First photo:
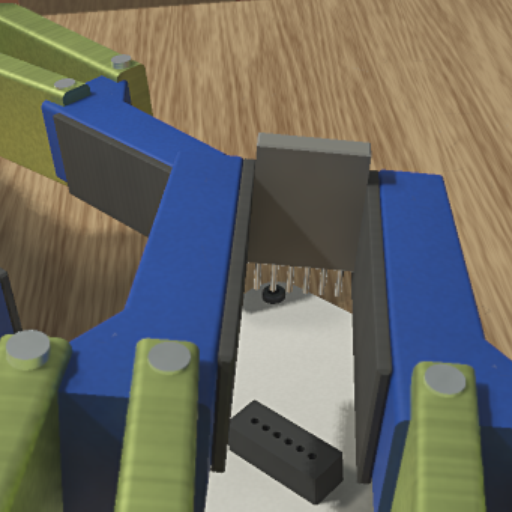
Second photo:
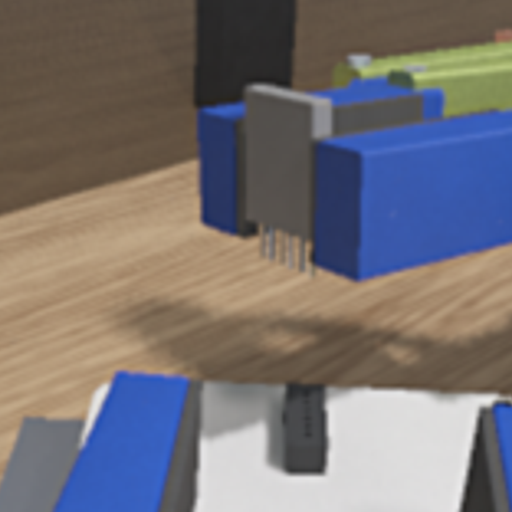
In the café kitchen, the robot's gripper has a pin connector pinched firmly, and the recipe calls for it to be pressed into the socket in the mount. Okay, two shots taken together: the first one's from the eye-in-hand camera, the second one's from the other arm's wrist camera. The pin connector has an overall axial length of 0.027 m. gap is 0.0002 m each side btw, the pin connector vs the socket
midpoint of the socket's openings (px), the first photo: (283, 437)
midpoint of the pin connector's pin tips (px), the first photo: (297, 291)
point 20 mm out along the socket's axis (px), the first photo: (276, 345)
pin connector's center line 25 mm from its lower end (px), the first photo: (313, 156)
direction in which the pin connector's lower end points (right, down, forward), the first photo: [-0.10, 0.84, 0.53]
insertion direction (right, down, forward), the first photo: [0.03, 0.86, 0.50]
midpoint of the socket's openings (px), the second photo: (306, 413)
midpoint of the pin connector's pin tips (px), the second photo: (286, 266)
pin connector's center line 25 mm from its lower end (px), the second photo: (287, 108)
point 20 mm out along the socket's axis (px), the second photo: (314, 310)
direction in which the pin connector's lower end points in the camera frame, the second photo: [-0.02, 0.92, 0.40]
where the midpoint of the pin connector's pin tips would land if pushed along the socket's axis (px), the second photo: (277, 411)
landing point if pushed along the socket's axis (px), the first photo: (304, 421)
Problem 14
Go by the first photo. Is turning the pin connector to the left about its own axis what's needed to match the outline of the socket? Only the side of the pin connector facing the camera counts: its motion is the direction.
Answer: yes
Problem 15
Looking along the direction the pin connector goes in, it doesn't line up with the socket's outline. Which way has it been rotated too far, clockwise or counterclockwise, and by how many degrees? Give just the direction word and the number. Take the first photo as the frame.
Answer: counterclockwise 39
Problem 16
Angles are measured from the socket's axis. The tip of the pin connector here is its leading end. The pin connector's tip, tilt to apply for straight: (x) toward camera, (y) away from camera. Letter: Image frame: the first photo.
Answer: x
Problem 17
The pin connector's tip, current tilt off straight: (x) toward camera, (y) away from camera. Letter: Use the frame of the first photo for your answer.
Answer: y
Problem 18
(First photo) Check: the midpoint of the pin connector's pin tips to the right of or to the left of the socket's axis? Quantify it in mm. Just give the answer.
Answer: right, 3.7 mm
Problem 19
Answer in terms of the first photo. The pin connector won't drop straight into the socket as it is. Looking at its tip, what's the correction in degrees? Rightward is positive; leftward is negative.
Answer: +8°
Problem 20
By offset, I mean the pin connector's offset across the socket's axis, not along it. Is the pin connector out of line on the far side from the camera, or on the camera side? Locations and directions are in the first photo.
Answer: On the far side from the camera, 3.4 mm.
